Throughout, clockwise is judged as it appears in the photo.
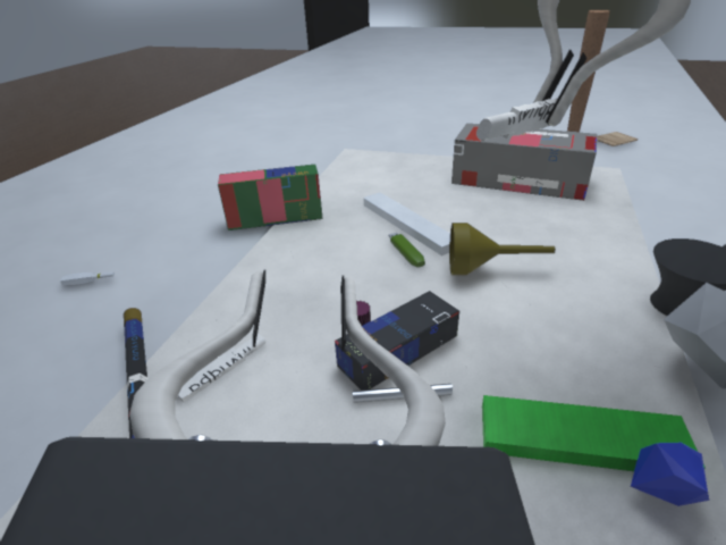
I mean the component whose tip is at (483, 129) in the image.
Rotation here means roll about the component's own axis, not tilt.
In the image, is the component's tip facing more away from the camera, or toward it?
toward
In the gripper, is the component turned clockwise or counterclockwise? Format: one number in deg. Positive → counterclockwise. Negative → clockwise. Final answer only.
-10
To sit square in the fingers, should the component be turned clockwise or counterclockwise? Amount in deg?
counterclockwise, 10°
